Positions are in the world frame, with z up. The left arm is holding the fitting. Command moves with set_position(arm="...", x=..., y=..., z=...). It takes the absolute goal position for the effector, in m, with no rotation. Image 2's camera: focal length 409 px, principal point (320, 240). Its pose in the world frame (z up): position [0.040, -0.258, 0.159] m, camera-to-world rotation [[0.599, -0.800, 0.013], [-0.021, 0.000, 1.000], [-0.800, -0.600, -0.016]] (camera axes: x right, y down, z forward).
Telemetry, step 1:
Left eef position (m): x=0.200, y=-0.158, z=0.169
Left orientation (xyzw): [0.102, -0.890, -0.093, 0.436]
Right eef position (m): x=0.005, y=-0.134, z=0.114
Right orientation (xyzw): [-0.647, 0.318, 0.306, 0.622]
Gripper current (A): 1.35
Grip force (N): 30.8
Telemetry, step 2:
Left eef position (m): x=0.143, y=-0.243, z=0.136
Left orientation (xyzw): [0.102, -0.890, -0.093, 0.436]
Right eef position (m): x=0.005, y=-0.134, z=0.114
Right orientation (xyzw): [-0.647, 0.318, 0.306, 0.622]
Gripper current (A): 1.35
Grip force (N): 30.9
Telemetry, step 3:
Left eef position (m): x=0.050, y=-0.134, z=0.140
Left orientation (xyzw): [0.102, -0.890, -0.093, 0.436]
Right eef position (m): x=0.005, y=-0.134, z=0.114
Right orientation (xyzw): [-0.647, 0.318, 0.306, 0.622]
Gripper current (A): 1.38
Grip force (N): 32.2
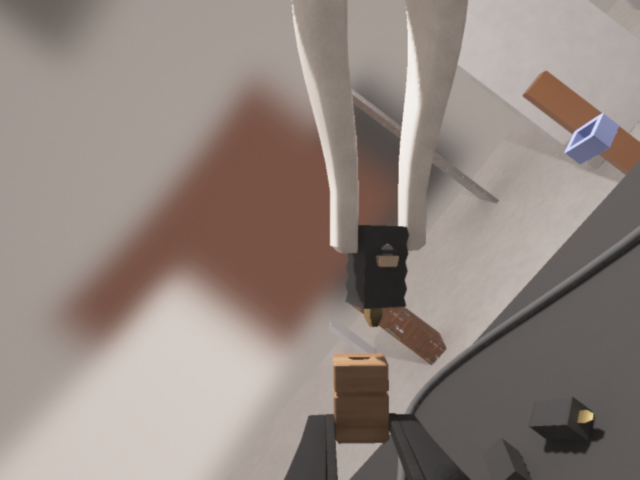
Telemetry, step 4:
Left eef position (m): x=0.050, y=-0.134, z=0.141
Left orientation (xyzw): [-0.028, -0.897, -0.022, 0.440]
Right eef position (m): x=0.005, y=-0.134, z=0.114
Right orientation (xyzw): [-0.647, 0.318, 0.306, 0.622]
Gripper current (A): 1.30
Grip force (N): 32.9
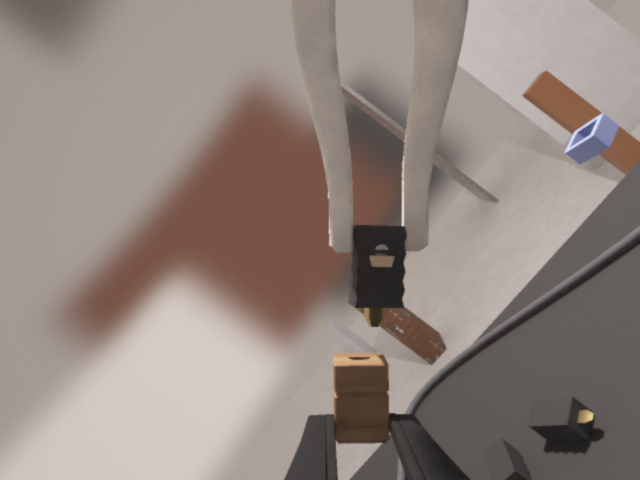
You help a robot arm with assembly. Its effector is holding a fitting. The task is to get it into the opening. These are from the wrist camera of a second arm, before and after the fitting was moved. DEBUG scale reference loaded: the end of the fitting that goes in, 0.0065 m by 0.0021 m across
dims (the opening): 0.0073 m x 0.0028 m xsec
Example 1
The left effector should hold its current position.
set_position(arm="left", x=0.050, y=-0.134, z=0.141)
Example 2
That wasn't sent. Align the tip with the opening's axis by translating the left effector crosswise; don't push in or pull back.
set_position(arm="left", x=0.047, y=-0.134, z=0.145)
